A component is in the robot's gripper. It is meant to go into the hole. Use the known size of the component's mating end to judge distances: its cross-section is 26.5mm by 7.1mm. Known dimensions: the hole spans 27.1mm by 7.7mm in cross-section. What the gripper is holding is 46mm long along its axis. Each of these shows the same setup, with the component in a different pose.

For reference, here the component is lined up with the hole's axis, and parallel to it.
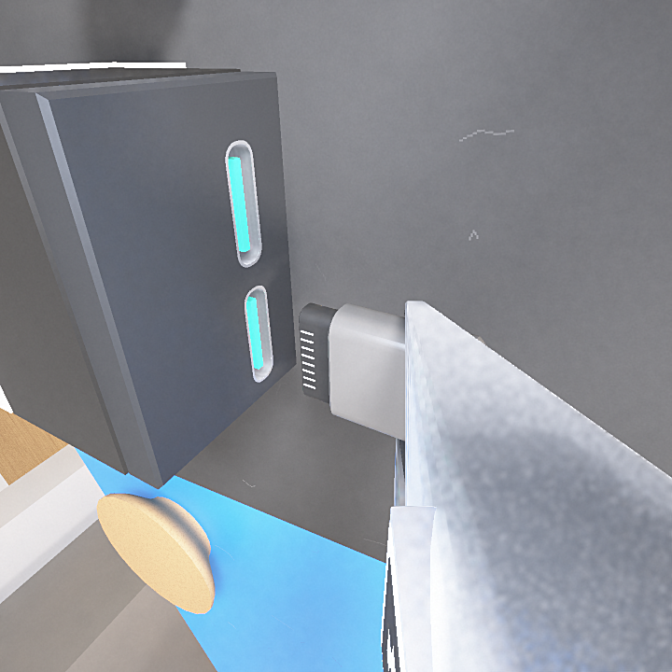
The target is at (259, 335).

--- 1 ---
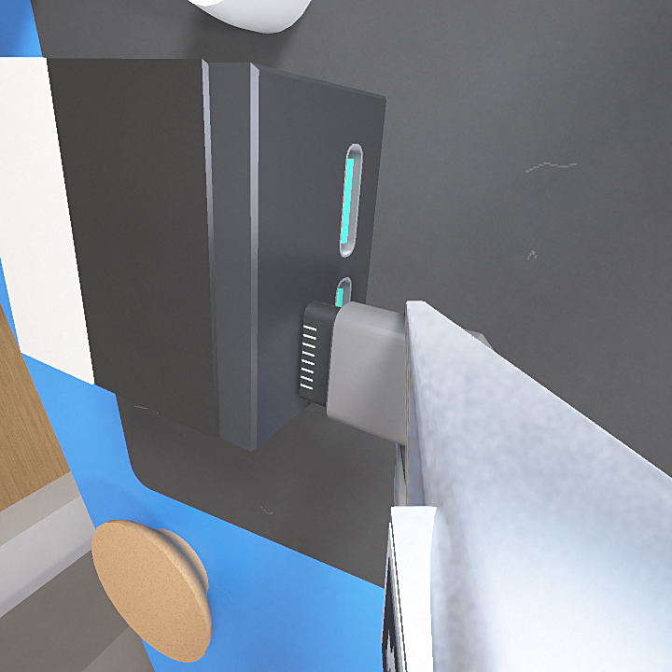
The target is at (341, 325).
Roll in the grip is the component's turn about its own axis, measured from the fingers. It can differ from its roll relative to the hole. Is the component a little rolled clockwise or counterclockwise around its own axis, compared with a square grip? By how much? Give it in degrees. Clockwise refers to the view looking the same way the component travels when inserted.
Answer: clockwise, 11 degrees
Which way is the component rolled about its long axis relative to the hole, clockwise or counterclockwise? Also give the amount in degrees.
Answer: clockwise, 1 degree
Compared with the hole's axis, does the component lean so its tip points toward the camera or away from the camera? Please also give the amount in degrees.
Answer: 0 degrees
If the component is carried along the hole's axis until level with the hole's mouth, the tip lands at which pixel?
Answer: (303, 349)

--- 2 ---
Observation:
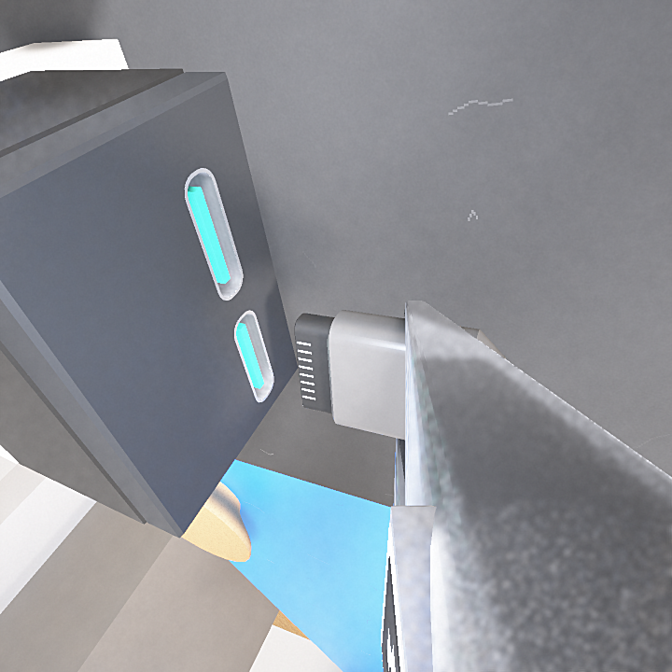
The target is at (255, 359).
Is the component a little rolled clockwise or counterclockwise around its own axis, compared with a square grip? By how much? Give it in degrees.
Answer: 0 degrees
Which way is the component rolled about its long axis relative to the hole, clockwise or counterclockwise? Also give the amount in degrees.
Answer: clockwise, 12 degrees
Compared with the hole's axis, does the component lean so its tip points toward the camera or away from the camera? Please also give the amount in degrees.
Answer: toward, 2 degrees
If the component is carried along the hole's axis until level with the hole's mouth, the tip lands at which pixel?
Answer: (264, 351)

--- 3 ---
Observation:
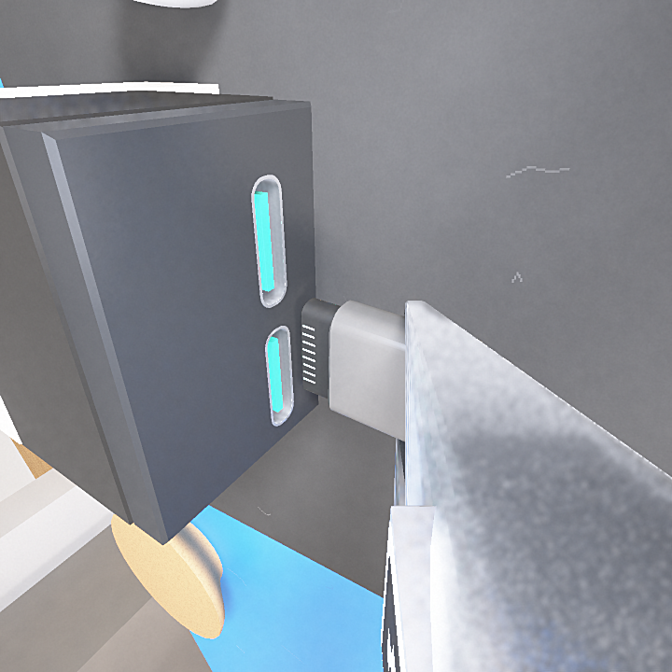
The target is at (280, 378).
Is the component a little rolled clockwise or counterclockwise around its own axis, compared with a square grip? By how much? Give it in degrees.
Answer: 0 degrees
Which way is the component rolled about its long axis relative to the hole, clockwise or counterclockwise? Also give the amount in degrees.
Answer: counterclockwise, 1 degree
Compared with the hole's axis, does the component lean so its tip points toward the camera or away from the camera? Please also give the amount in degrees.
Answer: toward, 3 degrees
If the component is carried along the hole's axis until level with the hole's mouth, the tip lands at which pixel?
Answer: (301, 342)

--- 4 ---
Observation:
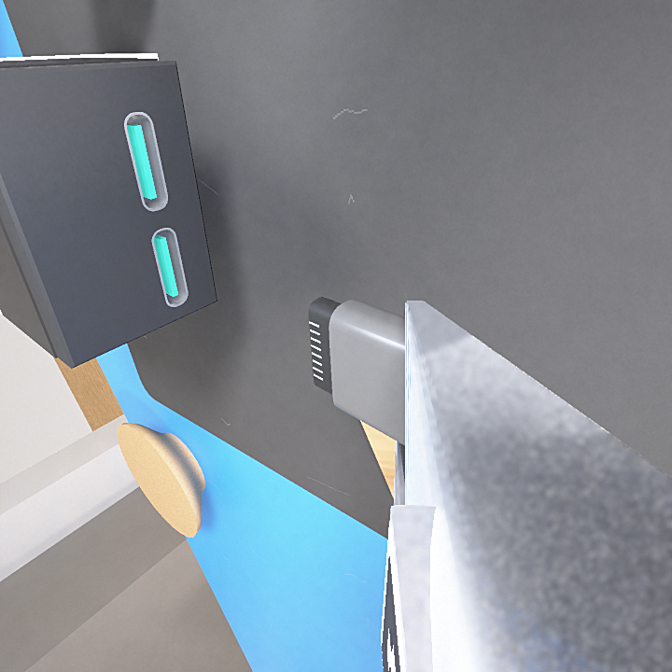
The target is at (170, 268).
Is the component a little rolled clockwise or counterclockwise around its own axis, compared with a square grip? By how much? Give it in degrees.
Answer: 0 degrees
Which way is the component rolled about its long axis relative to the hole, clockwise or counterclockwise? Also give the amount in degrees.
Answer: clockwise, 1 degree
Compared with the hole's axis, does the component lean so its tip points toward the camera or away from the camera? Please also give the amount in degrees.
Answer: away, 5 degrees
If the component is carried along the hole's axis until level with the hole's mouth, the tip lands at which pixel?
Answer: (172, 275)
